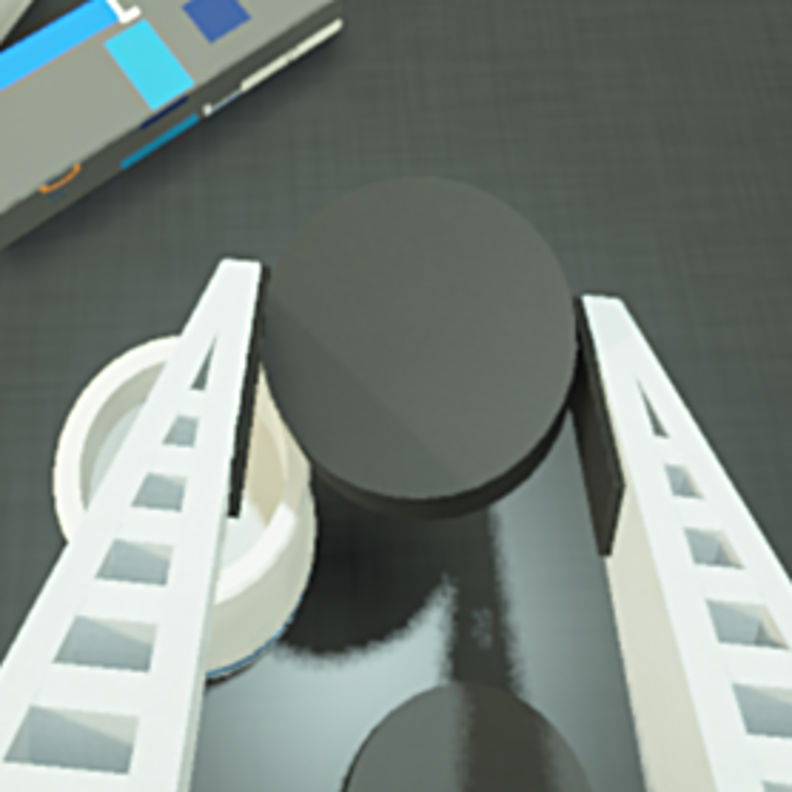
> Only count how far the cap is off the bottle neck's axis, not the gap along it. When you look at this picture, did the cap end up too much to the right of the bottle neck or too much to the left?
right
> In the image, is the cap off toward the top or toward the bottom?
Top
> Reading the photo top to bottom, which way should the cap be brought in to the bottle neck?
Toward the bottom
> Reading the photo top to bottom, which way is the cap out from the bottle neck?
Toward the top
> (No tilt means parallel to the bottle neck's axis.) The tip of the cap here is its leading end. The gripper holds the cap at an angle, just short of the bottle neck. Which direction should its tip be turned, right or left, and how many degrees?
Left, 10 degrees
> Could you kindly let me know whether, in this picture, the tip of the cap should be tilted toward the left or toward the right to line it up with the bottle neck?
The tip should be tilted toward the left.
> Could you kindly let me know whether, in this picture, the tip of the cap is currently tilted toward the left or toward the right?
The tip is tilted toward the right.
